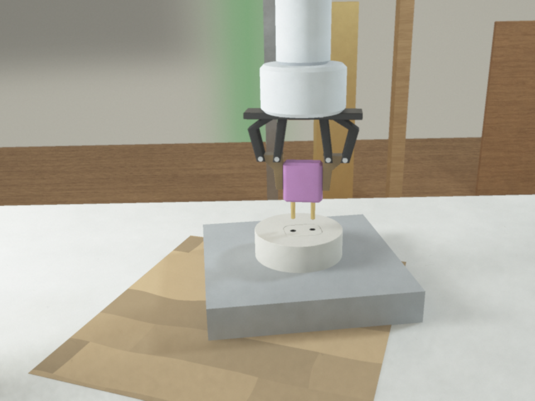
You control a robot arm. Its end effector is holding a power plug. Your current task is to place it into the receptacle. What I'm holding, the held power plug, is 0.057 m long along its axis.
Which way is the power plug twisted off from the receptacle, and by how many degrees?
Clockwise, 14.7°

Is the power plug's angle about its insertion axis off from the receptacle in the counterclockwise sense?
No.

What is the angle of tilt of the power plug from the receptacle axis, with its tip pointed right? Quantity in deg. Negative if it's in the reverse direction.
0.0

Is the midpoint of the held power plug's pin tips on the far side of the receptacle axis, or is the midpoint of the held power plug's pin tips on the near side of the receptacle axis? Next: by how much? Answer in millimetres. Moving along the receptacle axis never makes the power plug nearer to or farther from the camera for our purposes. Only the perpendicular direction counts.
Can't tell exactly from this view: somewhere between 8.0 mm to the near side and 3.0 mm to the far side. I'd look again from closer, or from another side.

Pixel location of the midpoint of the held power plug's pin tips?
[302, 218]

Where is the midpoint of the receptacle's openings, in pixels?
[302, 230]

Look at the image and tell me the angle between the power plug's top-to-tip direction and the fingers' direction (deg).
0.0 deg

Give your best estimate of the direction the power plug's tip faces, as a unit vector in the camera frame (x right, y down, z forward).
[0.02, 0.94, 0.34]

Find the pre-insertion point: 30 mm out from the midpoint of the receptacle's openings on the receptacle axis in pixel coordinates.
[302, 200]

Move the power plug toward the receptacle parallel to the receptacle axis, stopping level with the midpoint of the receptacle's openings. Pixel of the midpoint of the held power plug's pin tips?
[302, 229]

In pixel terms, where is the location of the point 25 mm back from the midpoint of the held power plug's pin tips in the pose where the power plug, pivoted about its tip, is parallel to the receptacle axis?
[303, 194]

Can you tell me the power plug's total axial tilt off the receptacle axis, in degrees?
0.0 deg

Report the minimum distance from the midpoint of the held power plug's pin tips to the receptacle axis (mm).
0.4 mm
